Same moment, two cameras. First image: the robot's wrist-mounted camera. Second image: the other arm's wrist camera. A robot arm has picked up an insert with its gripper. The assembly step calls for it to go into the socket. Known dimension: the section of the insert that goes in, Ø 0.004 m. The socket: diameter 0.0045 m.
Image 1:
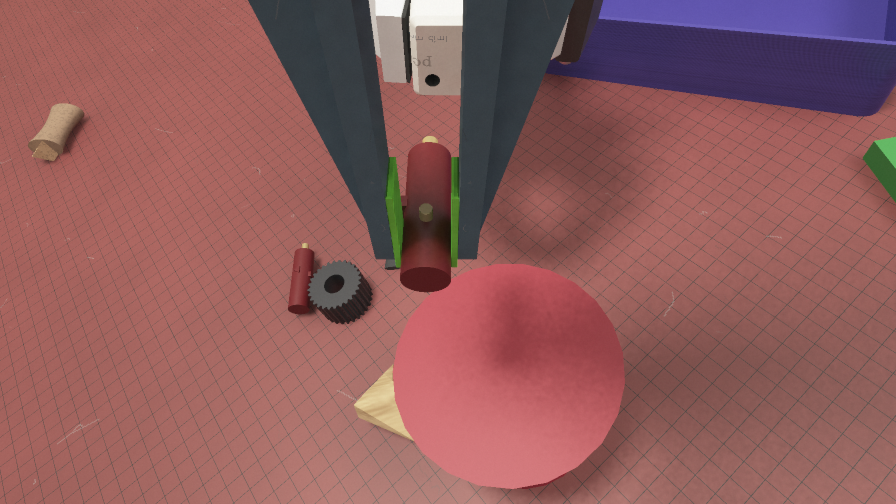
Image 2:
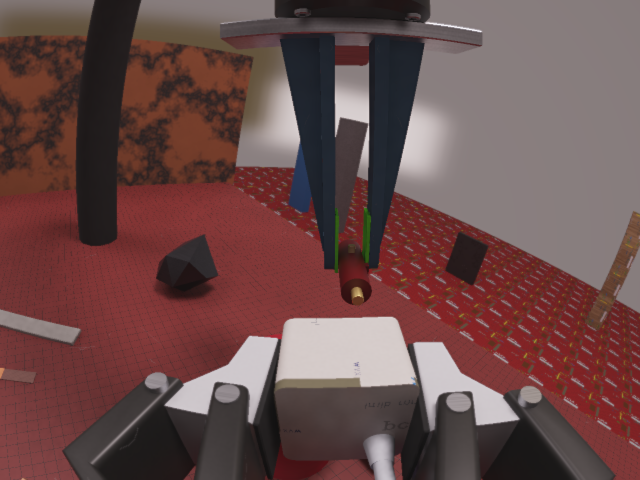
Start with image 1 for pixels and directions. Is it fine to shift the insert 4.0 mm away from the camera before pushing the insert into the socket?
Yes. It's already straight, so go ahead.
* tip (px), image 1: [430, 141]
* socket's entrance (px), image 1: [432, 80]
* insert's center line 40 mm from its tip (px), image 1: [425, 276]
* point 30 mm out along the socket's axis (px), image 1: [430, 154]
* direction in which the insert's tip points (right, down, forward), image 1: [0.01, -0.83, 0.55]
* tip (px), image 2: [358, 300]
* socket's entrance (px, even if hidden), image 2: [367, 371]
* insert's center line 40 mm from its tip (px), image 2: [348, 251]
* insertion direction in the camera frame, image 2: [0.00, 0.38, -0.92]
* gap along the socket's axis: 29.2 mm
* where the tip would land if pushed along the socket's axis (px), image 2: [368, 360]
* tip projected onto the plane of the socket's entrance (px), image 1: [432, 68]
